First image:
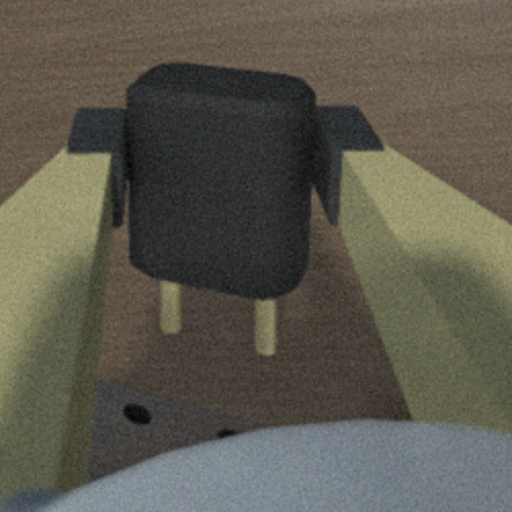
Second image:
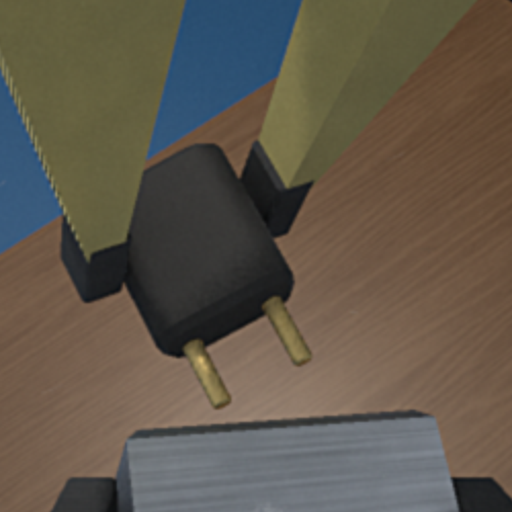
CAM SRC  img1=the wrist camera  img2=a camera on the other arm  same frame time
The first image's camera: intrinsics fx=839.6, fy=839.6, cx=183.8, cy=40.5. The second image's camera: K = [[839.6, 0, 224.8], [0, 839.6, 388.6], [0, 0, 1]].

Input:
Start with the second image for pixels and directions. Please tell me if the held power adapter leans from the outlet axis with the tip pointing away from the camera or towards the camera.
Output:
away

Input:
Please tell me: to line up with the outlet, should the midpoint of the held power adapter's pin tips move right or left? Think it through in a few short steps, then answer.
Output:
Tip at (264, 383), outlet at (280, 454)
Gap along the axis ≈ 16.9 mm
Pushed straight in, it lands at (277, 461)
Its miss has a component of 3.3 px left
Scale that way ≈ 5.08 px/mm
Offset = 3.3 / 5.08 = 0.6 mm
So: right

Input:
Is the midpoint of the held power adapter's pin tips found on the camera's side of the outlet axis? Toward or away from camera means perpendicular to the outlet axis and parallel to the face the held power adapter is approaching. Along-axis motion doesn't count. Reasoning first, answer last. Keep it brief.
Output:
The second image: tip at (264, 383), outlet at (280, 454)
The first image: tip at (217, 339), outlet at (185, 426)
Let g be the gap along the axis, d the offset away from the second image's camera, and s the offset to the right in the second image
s ≈ -0.7 mm
In the second image it looks 14.9 mm out along the axis: 0.96 g - 0.28 d = 14.9
In the first image it looks 16.4 mm out along the axis: 0.81 g + 0.59 d - 0.02 s = 16.4
Solving: g = 16.9 mm, d = 4.6 mm
So: no

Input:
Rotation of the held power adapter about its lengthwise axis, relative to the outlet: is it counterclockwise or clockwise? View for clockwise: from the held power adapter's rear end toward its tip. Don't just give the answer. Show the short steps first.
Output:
Across its tip, its midline runs from (214, 410) to (313, 357)
Matched to the outlet, that would run from (215, 404) to (310, 364)
So it's rolled about 22° clockwise
So: clockwise

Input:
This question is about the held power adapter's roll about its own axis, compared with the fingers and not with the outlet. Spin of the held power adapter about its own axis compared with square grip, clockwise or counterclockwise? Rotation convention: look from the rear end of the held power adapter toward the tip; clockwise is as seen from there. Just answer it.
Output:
clockwise
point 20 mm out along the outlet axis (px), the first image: (220, 338)
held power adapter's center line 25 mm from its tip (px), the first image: (218, 220)
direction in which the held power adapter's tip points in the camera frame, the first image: [0.00, 0.96, 0.27]
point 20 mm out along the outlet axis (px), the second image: (263, 360)
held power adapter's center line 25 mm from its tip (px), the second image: (210, 284)
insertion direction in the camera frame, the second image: [0.15, 0.92, -0.36]
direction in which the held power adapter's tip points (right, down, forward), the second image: [0.45, 0.86, -0.25]
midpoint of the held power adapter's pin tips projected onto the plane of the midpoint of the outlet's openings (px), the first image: (188, 411)
